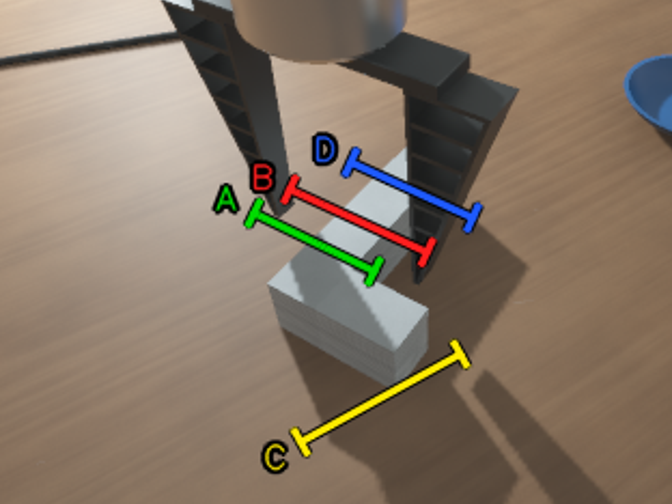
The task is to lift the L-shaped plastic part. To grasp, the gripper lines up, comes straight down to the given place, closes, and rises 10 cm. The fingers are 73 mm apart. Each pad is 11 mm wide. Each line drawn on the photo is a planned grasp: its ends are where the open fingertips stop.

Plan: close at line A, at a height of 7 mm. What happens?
A finger hits the L-shaped plastic part on the way in.
